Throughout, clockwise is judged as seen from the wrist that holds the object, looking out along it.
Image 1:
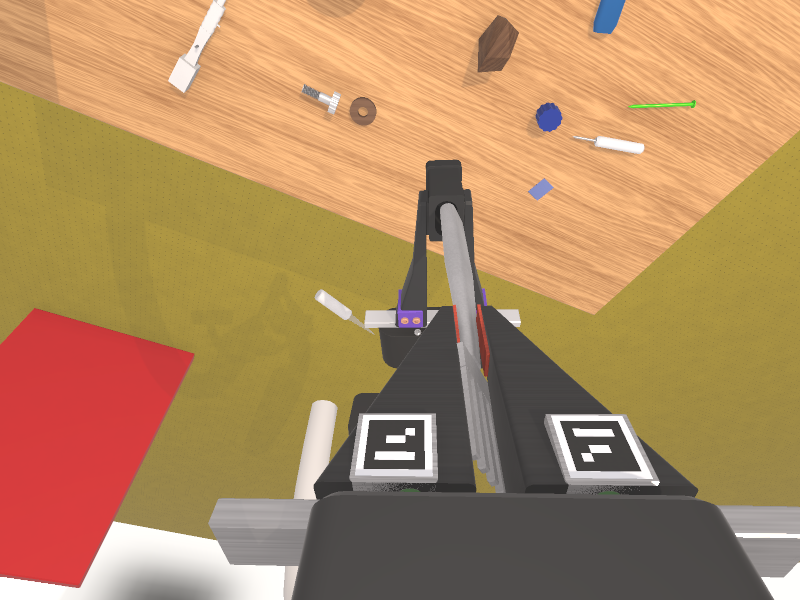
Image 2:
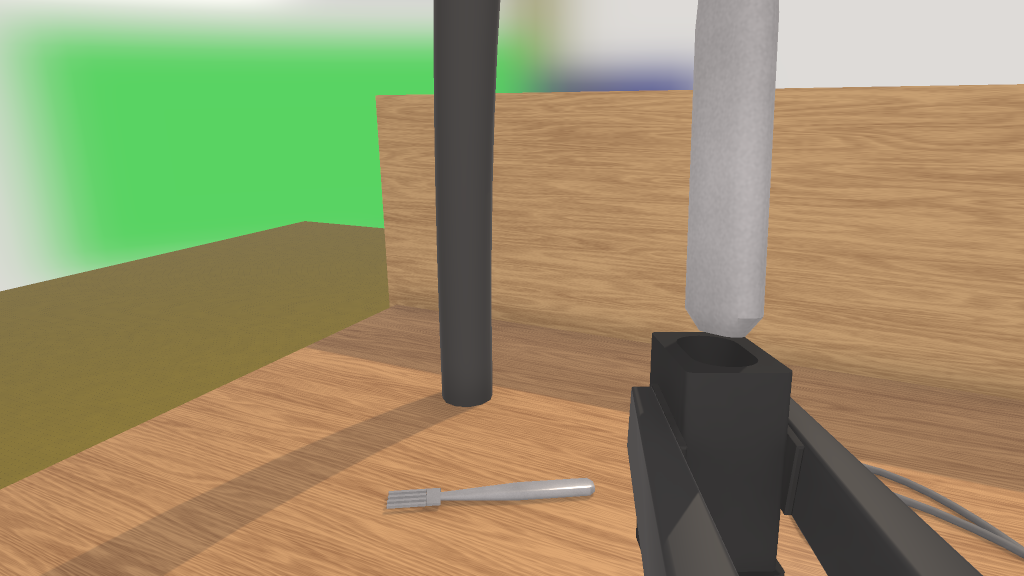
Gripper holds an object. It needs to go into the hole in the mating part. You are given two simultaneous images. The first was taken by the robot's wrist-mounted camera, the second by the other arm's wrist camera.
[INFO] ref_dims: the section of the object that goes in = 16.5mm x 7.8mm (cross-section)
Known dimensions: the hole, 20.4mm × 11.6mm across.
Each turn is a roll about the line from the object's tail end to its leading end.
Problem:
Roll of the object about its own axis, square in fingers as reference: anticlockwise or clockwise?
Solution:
Anticlockwise
